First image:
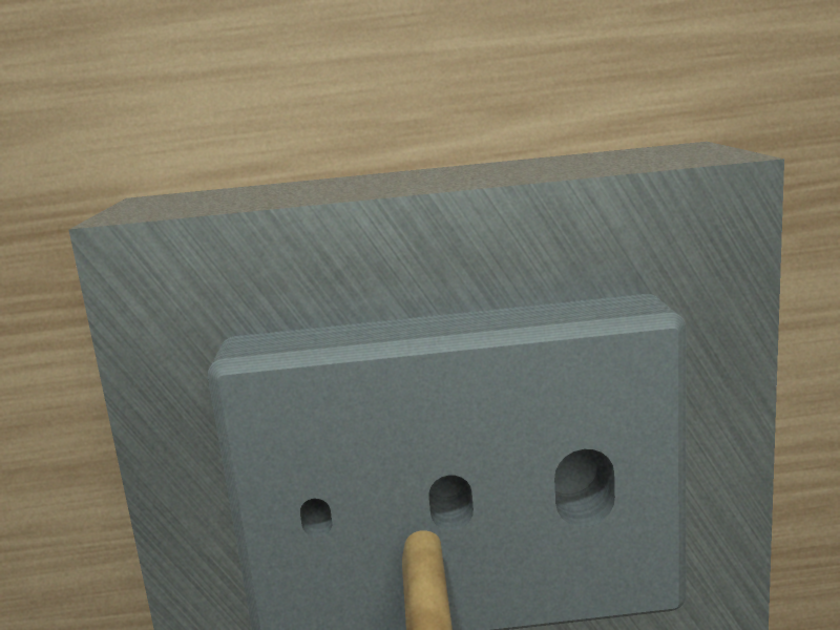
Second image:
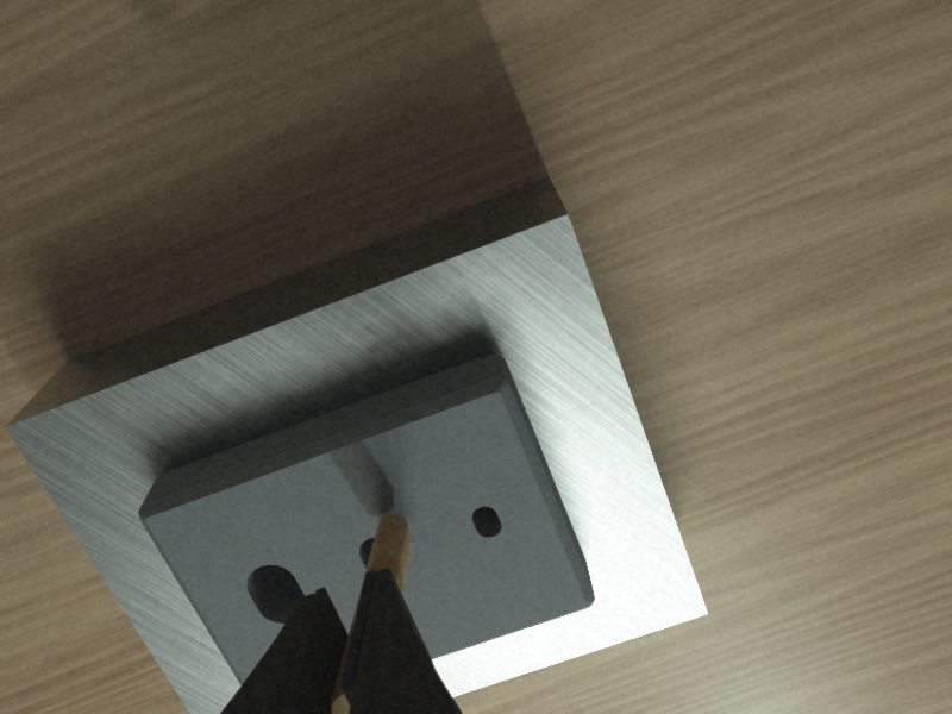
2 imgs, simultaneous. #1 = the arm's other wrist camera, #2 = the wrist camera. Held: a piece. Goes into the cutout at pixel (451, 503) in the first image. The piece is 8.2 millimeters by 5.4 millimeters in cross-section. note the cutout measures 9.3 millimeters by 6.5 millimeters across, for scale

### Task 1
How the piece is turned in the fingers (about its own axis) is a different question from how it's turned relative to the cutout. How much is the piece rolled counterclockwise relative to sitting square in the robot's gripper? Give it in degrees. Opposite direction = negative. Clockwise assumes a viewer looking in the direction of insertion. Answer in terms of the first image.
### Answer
-14

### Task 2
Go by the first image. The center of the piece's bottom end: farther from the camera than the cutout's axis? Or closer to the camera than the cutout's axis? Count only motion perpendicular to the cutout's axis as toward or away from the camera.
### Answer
farther

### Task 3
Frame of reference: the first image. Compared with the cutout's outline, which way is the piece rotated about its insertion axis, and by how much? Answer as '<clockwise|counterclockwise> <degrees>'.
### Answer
clockwise 14

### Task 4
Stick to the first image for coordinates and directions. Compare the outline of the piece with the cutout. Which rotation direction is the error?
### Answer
Clockwise

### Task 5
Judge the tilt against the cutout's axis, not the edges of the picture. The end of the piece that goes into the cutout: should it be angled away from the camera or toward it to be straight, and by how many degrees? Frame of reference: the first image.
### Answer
Away from the camera, 8°

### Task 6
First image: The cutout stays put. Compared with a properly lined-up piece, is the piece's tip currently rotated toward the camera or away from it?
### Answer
The tip is rotated 8° toward the camera.
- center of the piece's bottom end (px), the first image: (421, 551)
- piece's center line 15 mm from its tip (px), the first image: (428, 627)
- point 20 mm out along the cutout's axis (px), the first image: (465, 580)
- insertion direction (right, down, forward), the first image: [-0.06, -0.28, 0.96]
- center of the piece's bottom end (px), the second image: (394, 534)
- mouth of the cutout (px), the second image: (380, 558)
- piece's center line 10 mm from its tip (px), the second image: (388, 561)
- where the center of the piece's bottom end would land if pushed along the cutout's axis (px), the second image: (395, 524)
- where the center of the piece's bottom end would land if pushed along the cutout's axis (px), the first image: (419, 539)

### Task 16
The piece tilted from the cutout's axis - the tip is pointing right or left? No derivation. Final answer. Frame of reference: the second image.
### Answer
right
